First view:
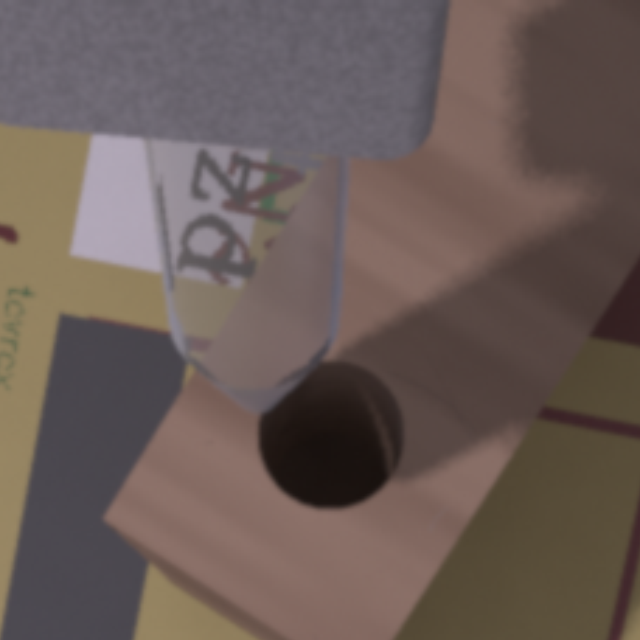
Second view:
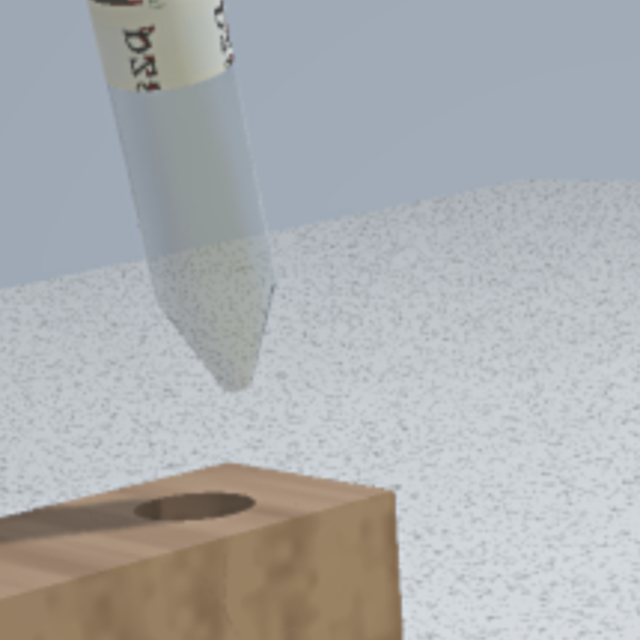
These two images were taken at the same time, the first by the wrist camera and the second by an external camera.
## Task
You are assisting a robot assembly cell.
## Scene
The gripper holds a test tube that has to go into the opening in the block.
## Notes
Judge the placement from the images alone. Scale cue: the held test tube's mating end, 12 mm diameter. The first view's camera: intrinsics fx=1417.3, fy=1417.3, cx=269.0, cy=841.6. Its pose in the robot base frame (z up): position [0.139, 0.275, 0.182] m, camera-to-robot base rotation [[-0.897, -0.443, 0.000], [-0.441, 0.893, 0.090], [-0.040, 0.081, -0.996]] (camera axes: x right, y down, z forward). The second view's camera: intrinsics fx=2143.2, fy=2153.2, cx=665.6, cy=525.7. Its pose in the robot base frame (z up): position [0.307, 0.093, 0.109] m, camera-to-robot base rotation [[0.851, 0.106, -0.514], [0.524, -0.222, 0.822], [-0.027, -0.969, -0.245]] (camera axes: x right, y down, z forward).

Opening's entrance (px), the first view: [330, 435]
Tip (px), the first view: [257, 395]
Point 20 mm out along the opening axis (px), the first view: [331, 378]
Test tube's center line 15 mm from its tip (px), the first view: [253, 274]
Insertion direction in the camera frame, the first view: [0.04, -0.08, 1.00]
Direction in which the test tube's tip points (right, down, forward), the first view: [0.01, 0.23, 0.97]
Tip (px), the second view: [237, 385]
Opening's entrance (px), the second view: [194, 506]
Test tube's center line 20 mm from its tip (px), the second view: [198, 204]
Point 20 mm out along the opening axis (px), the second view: [178, 315]
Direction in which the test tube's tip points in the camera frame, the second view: [0.08, 0.84, 0.53]
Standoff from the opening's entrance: 12.8 mm
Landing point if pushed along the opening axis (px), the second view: [246, 507]
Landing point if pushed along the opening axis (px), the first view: [264, 430]
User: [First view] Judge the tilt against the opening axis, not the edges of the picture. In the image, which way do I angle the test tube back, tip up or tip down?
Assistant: Tip up
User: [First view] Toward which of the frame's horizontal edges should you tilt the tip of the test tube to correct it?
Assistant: Toward the top edge
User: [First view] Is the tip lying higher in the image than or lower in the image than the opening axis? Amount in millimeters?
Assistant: 0.5 mm higher
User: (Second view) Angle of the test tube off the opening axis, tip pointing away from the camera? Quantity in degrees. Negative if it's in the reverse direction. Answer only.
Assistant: 17
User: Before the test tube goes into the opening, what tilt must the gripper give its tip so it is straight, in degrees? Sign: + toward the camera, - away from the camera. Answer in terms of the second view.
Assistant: +17°
